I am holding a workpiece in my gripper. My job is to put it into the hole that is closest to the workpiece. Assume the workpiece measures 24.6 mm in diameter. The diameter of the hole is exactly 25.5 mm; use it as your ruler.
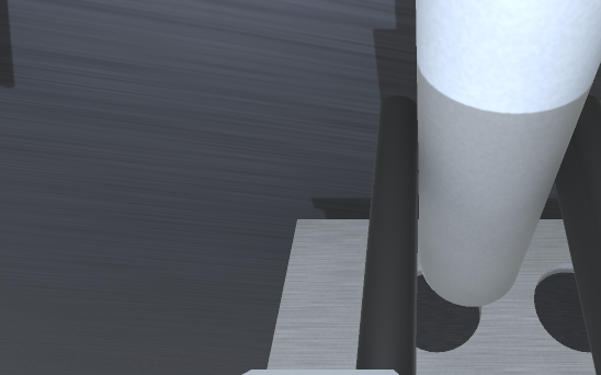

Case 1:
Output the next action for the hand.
Move the workpiece 7 mm to the left and 4 mm toward the viewer. Then push it straight in.

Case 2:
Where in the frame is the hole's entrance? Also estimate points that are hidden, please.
(436, 305)

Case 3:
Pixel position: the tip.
(468, 259)

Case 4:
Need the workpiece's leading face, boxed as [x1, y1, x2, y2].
[424, 221, 513, 303]

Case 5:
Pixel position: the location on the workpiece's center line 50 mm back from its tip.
(492, 125)

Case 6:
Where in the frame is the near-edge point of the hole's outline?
(430, 351)

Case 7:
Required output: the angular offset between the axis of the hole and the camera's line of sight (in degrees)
21°

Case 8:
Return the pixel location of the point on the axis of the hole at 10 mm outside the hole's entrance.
(437, 291)

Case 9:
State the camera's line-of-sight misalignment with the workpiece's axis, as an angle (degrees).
26°

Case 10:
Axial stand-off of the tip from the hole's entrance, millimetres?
22 mm

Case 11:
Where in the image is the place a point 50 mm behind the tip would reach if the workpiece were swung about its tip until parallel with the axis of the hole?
(491, 124)

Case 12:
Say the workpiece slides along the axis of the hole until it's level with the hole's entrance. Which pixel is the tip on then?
(463, 293)
